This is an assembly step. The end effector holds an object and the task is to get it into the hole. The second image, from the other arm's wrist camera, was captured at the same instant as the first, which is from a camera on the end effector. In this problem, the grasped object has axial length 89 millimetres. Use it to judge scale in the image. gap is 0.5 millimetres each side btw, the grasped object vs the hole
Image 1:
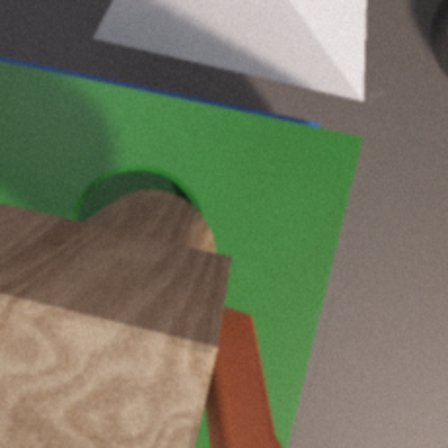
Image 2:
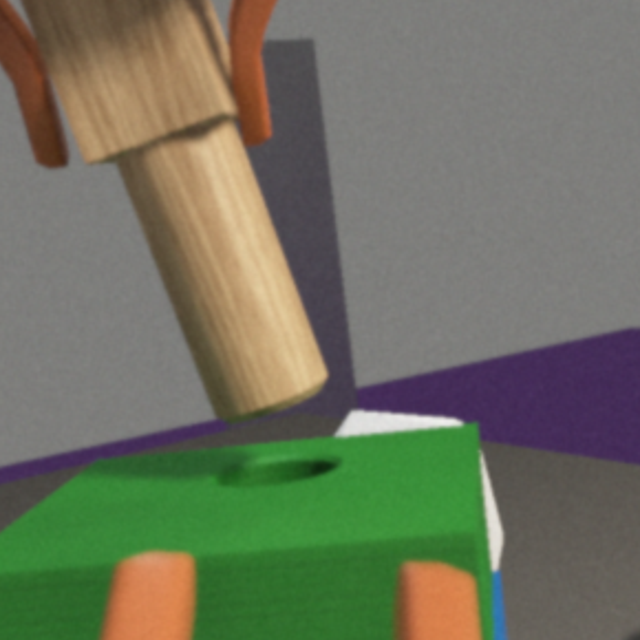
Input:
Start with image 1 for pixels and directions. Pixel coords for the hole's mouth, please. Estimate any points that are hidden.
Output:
(137, 232)

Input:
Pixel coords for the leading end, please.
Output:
(151, 252)

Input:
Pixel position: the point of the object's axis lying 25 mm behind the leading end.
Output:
(130, 283)

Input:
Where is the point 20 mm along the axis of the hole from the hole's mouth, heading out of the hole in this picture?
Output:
(146, 252)

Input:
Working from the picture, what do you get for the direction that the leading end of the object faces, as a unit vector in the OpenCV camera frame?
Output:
[0.16, -0.14, 0.98]

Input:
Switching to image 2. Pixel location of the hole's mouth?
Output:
(276, 469)

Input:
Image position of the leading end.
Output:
(274, 404)

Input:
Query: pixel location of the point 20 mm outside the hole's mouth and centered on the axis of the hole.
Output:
(263, 372)

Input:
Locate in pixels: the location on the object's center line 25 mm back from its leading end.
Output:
(229, 285)

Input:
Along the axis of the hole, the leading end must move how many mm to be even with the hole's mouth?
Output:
14 mm

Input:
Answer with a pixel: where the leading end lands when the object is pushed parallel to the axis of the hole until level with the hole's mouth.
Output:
(283, 470)

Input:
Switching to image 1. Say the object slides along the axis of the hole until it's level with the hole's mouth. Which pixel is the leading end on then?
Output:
(144, 239)

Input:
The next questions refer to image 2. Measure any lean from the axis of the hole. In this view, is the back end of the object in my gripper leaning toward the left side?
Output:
Yes

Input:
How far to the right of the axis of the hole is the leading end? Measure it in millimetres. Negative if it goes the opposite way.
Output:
1

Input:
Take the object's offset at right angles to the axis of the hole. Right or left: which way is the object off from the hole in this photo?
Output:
It's off to the right.

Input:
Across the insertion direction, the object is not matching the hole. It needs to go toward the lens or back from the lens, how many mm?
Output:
Back from the lens, 1 mm.

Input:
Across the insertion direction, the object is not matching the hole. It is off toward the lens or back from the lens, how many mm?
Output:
Toward the lens, 1 mm.
